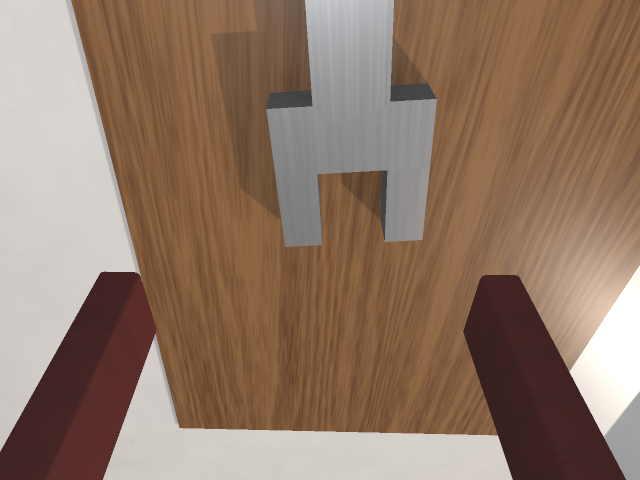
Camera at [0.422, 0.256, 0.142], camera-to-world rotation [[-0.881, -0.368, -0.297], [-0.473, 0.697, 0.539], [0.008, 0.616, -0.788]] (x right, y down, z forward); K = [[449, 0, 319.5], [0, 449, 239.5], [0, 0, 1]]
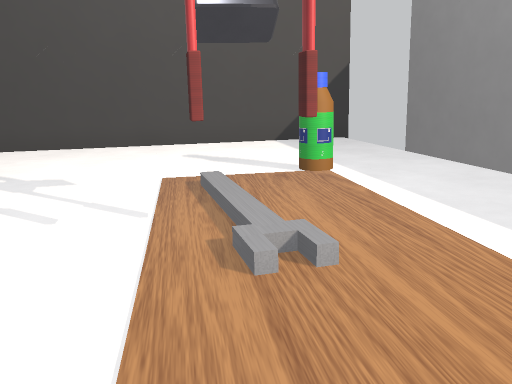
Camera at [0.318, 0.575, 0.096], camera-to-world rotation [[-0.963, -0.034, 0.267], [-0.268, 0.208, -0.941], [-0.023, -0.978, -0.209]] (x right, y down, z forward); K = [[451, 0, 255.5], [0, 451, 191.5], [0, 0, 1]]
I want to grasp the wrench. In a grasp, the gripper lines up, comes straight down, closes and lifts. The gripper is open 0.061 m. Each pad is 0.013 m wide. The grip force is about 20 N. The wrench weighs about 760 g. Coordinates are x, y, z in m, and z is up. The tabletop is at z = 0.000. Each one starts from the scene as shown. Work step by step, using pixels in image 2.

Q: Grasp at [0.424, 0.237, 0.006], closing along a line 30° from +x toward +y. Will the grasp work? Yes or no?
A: Open fingertips: [207, 212] and [280, 206]
Their height above the table: 0.006 m
Way in: clear.
The fingers overlap it by 0.007 m from their tips.
Width at the pads: 0.023 m
Once gripped, the pads press on it head-on.
Weight: about 760 g
Center of mass: [242, 207], 0.004 m horizontally from the middle of where it's gripped
The pads can hold that.
Answer: Yes

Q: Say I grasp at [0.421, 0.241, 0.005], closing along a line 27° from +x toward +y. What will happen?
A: Open fingertips: [209, 215] and [284, 209]
Their height above the table: 0.005 m
Way in: clear.
The fingers overlap it by 0.009 m from their tips.
Width at the pads: 0.023 m
Once gripped, the pads press on it about 5° from head-on.
Weight: about 760 g
Center of mass: [242, 207], 0.010 m horizontally from the middle of where it's gripped
The pads can hold that.
Answer: It's held firmly, and lifts cleanly.

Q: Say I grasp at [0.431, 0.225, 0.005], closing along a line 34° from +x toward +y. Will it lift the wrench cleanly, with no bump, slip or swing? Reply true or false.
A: Open fingertips: [205, 211] and [275, 203]
Their height above the table: 0.005 m
Way in: clear.
The fingers overlap it by 0.009 m from their tips.
Width at the pads: 0.023 m
Once gripped, the pads press on it head-on.
Weight: about 760 g
Center of mass: [242, 207], 0.009 m horizontally from the middle of where it's gripped
The pads can hold that.
Answer: true
